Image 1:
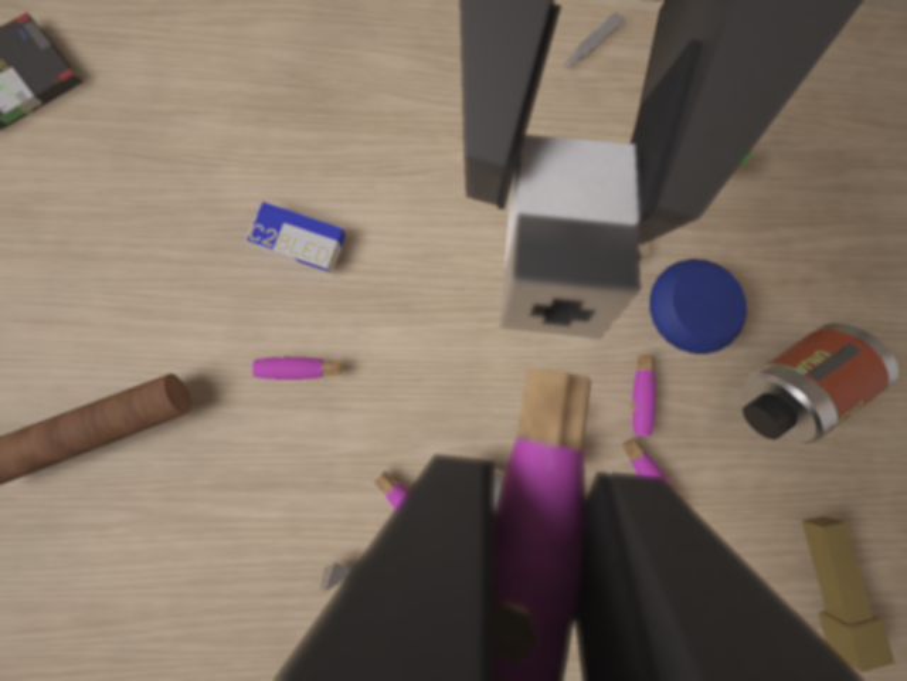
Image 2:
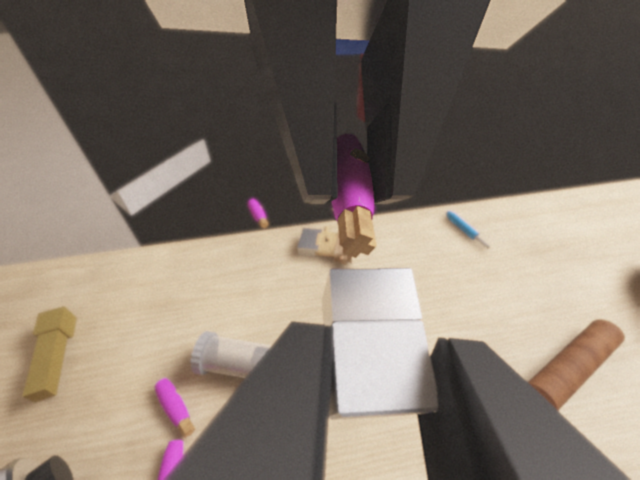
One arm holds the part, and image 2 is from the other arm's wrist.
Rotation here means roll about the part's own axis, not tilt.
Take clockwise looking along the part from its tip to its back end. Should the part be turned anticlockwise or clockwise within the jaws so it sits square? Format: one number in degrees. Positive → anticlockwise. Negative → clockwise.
23
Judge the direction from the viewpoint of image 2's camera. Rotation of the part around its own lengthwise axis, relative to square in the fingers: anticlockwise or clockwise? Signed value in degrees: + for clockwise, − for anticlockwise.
23
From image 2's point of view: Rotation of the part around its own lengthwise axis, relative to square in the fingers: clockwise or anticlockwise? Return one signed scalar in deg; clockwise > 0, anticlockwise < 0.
23
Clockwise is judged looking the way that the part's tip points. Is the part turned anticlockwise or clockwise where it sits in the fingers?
Anticlockwise
